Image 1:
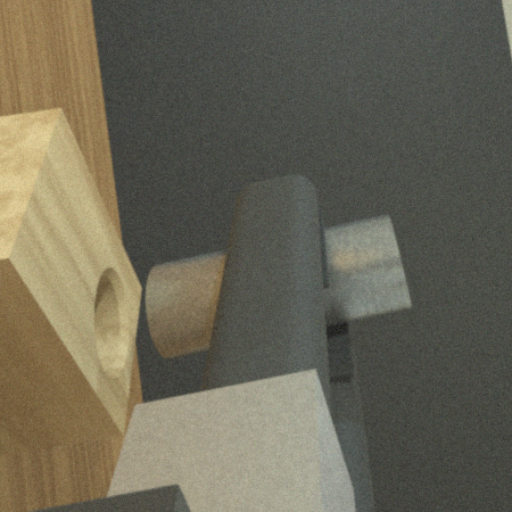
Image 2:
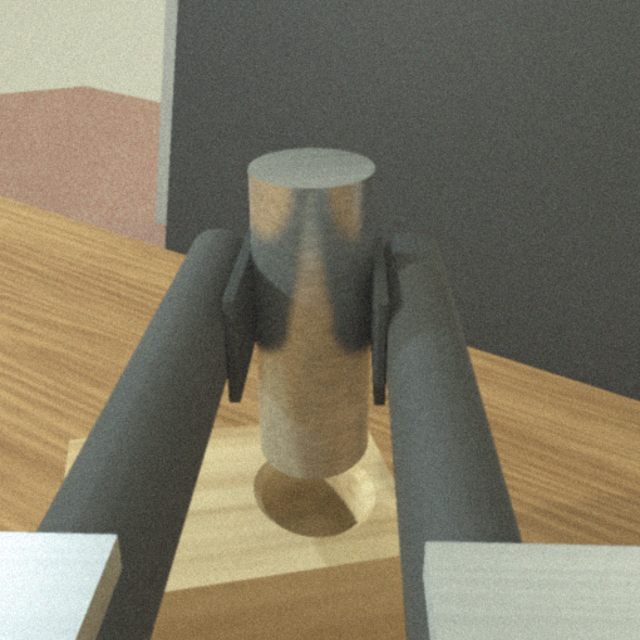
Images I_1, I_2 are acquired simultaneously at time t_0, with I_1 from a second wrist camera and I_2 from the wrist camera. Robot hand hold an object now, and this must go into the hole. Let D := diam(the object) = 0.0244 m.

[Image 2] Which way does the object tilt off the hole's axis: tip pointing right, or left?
right
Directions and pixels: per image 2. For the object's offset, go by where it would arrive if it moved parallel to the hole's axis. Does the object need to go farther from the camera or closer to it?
Farther from the camera, by 1.1 mm.
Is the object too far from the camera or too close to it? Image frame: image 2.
Too close to the camera, by 1.1 mm.
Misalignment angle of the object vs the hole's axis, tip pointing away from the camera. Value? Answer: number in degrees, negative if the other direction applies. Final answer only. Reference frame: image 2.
4
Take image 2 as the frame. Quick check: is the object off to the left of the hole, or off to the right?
It's off to the left.
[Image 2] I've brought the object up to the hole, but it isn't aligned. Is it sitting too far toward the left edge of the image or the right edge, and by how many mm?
The left edge, 1.7 mm
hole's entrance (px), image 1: (112, 321)
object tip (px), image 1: (164, 310)
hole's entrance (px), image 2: (314, 488)
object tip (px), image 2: (314, 438)
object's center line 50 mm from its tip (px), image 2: (312, 237)
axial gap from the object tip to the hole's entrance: 14.6 mm
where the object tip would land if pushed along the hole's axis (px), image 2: (307, 490)
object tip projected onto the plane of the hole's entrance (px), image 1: (110, 318)
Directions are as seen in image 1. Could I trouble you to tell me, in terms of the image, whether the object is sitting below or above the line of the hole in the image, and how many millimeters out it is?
Above, 0.7 mm
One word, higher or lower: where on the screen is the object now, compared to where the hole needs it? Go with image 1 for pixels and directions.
higher
